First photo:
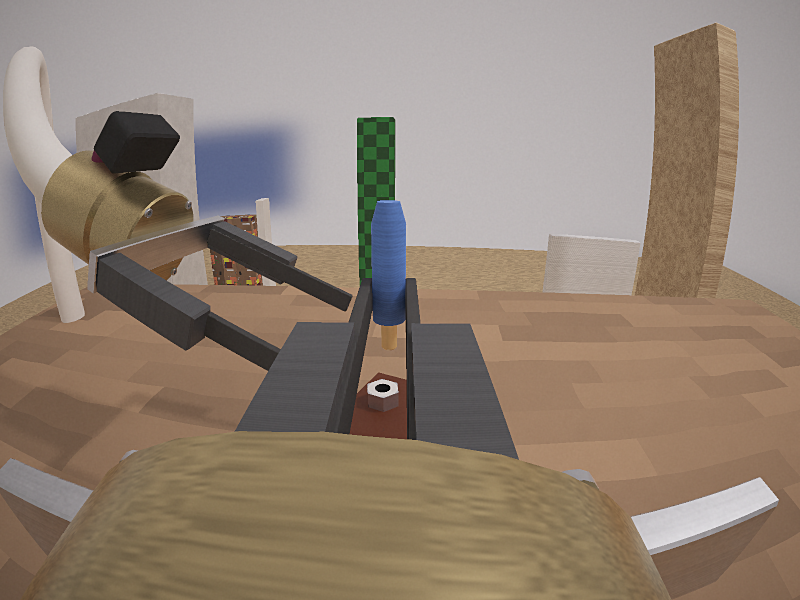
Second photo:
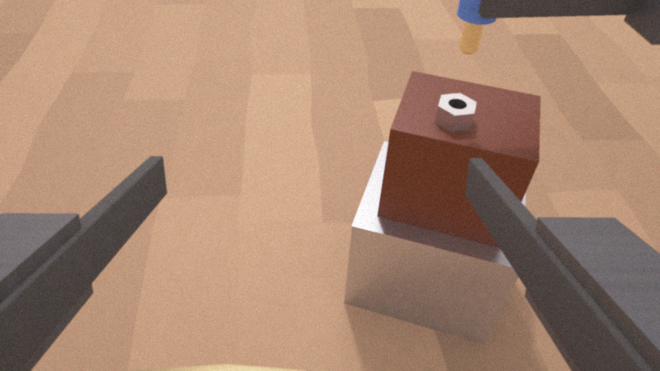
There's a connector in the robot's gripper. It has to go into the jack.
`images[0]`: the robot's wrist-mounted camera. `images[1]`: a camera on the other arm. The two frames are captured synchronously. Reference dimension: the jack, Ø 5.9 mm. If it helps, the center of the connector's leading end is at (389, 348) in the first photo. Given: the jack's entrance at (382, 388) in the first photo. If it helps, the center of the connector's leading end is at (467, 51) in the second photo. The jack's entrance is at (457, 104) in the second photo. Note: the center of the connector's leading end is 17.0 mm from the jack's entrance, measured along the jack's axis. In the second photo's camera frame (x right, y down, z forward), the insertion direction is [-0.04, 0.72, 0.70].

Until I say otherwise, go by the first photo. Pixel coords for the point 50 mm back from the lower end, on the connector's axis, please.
(388, 203)

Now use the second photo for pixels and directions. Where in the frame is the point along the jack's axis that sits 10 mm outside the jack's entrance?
(464, 76)

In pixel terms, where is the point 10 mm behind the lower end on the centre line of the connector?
(475, 19)

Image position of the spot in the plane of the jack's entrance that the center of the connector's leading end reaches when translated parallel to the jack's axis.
(455, 99)

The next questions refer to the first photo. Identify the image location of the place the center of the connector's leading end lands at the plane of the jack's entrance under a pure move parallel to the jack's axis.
(389, 388)

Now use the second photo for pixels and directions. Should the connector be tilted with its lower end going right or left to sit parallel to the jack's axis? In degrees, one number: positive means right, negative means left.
0

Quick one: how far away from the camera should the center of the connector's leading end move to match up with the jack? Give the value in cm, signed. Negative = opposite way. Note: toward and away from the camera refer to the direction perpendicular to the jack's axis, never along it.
-0.2

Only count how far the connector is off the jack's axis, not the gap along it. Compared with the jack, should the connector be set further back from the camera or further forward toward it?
Further forward

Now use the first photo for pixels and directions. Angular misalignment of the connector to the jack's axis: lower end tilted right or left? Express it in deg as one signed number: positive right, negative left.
0
